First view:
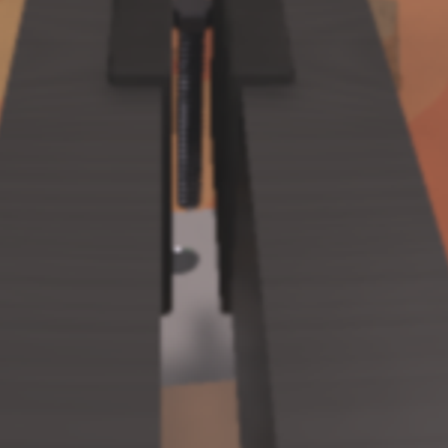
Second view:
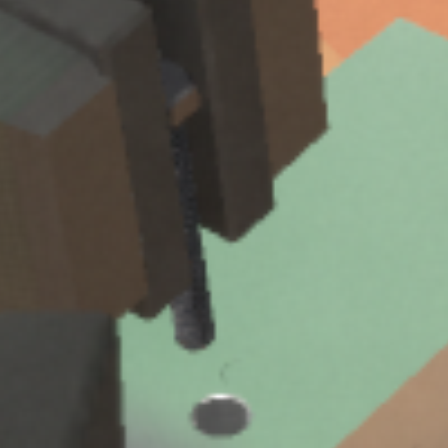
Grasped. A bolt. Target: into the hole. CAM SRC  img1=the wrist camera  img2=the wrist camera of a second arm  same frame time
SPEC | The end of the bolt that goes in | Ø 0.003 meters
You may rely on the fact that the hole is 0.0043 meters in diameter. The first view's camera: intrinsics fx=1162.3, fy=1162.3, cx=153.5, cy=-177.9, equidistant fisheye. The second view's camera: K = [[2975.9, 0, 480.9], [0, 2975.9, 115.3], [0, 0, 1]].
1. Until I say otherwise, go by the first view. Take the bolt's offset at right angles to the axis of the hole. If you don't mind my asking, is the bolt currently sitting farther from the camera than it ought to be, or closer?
closer

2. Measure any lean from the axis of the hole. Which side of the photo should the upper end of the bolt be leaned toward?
The left.

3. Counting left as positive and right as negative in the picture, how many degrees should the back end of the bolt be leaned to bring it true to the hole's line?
6°

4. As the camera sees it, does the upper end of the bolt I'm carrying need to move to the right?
No

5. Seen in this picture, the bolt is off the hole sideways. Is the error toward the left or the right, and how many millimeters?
Toward the right, 1.8 mm
